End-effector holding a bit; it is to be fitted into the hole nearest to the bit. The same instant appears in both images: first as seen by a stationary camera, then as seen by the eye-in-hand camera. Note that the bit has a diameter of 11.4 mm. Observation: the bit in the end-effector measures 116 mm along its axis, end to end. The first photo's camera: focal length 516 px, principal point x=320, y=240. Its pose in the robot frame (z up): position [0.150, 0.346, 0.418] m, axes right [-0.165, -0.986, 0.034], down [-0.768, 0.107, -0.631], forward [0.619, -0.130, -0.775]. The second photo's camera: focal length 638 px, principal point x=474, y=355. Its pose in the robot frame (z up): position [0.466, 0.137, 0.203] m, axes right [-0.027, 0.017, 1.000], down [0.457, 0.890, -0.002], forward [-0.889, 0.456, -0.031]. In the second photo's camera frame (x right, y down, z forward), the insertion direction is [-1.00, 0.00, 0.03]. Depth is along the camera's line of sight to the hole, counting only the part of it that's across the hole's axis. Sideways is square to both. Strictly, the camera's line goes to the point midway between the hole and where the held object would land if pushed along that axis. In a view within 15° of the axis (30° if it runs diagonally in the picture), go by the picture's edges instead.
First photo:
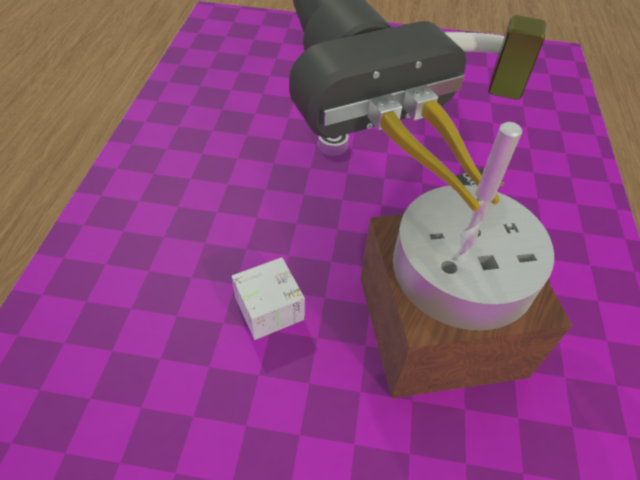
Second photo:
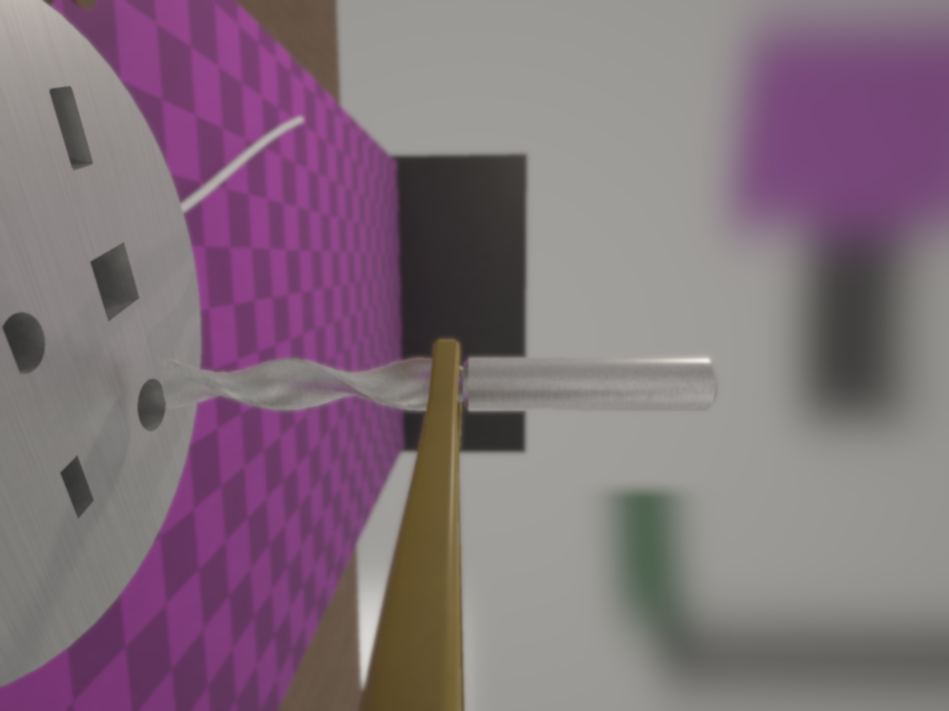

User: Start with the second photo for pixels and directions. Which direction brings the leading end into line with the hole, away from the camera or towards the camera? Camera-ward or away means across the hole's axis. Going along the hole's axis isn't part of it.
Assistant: Away

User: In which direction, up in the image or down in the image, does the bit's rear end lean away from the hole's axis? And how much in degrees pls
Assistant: 0°

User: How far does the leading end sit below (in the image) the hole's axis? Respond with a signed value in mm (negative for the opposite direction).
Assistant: -4.6

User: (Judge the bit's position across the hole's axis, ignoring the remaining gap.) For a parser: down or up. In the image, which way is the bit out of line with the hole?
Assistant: up
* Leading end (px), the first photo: x=459, y=258
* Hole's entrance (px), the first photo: x=449, y=267
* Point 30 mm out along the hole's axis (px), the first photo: x=459, y=240
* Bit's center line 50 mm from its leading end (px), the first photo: x=478, y=211
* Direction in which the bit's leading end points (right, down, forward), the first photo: [-0.03, 0.63, 0.78]
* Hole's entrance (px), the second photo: x=152, y=404
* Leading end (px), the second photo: x=168, y=383
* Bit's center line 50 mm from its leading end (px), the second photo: x=399, y=384
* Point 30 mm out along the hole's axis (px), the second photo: x=285, y=404
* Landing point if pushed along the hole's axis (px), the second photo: x=140, y=383
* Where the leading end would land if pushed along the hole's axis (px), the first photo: x=457, y=263
